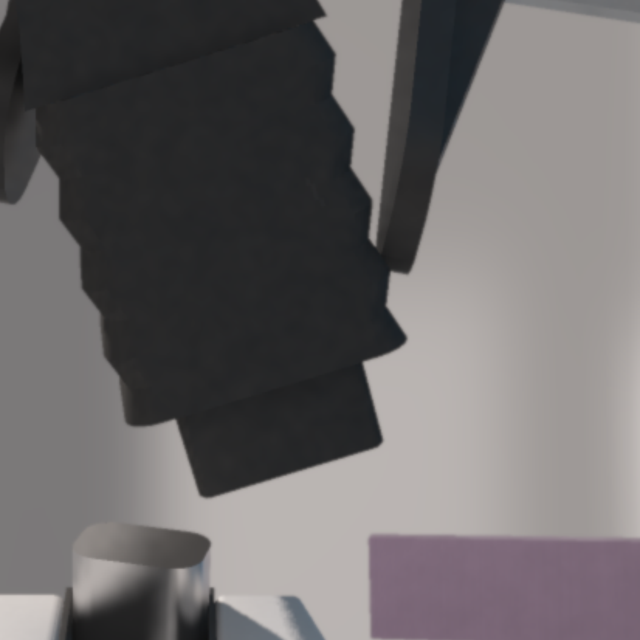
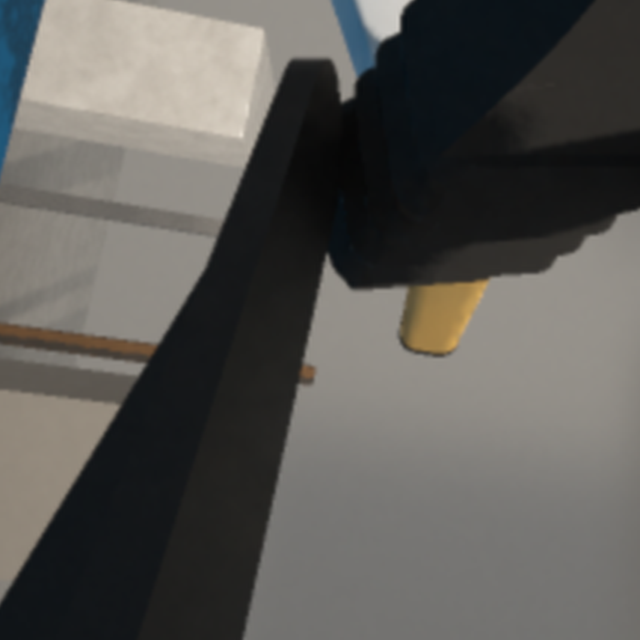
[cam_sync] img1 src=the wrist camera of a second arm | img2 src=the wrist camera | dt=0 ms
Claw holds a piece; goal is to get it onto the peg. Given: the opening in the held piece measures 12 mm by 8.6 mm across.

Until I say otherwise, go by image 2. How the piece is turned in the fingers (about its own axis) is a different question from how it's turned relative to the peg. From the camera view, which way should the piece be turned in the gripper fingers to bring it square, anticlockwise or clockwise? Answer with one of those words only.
clockwise
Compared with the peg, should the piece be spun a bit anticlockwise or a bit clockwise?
clockwise
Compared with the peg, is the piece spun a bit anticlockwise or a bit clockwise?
anticlockwise
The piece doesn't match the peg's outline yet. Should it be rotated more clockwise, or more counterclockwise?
It should be rotated more clockwise.
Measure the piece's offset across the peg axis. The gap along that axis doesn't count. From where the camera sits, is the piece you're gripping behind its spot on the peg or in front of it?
In front
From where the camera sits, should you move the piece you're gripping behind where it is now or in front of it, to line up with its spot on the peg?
Behind
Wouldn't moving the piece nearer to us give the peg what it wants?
No
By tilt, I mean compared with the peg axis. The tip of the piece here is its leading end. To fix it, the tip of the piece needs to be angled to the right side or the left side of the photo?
It needs to be angled to the right side.
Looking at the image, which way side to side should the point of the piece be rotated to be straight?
Right
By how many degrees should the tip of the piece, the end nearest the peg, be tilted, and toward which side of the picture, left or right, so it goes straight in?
15.8° to the right
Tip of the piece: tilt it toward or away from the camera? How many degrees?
Away, 8.2°
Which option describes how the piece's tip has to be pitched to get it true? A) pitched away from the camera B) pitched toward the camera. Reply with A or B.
A
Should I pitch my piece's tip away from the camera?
Yes.
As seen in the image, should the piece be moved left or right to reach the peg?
Right
